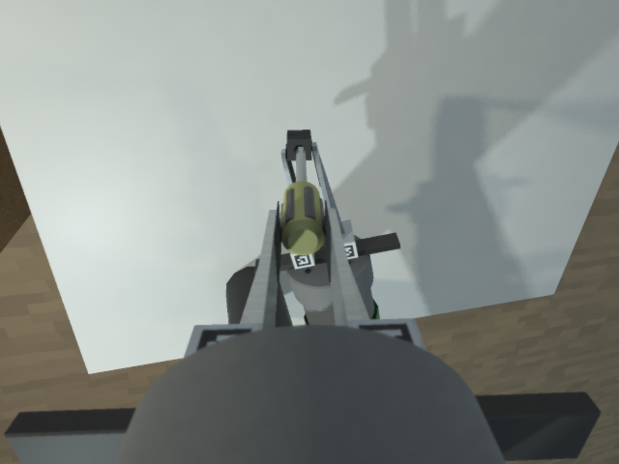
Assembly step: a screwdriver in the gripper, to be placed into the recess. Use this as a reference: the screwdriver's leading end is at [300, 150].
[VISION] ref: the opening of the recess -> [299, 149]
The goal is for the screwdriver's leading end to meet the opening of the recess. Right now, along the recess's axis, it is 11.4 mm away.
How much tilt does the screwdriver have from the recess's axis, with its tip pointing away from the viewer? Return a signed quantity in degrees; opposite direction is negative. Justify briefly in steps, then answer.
If it were straight, the screwdriver would be seen about 18° from end-on
It's seen about 21° from end-on
Its rear end leans 21 - 18 = 3° away from the viewer, so its tip points toward the viewer
Answer: -3
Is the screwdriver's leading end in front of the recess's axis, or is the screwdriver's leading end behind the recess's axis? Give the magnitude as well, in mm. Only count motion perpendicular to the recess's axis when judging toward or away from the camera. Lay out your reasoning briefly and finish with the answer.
Tip at [300, 150], recess at [299, 149]
Gap along the axis ≈ 11.4 mm
Pushed straight in, it lands at [300, 145]
Its miss has a component of 4.1 px toward the viewer
Scale that way ≈ 1.42 px/mm
Offset = 4.1 / 1.42 = 2.9 mm
Answer: In front, 2.9 mm
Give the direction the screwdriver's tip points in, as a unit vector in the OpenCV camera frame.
[-0.03, -0.52, 0.85]
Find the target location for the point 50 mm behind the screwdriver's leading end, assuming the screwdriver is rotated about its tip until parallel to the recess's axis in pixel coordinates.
[301, 178]
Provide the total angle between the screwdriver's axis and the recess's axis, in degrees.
3 degrees
